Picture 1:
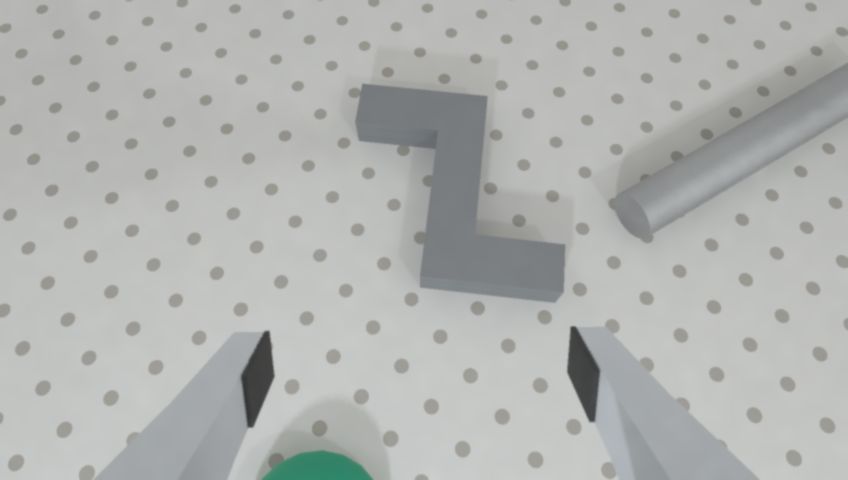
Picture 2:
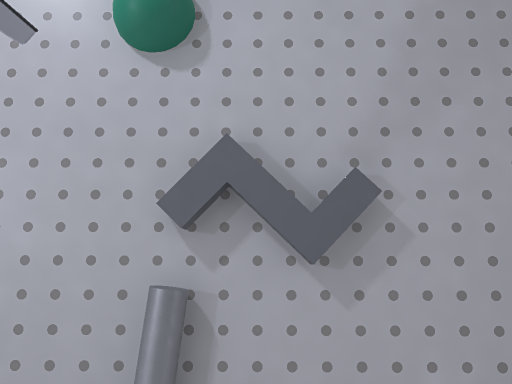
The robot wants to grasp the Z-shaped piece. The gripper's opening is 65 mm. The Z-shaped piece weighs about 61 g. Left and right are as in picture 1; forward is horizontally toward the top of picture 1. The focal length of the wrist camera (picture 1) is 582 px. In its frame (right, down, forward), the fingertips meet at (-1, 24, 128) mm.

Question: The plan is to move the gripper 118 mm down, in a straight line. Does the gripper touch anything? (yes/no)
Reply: no

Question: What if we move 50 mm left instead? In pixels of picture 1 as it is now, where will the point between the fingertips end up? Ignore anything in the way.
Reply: (191, 351)

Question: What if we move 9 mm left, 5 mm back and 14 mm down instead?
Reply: (382, 382)

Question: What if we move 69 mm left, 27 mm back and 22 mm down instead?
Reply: (133, 478)

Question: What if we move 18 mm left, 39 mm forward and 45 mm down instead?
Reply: (364, 251)
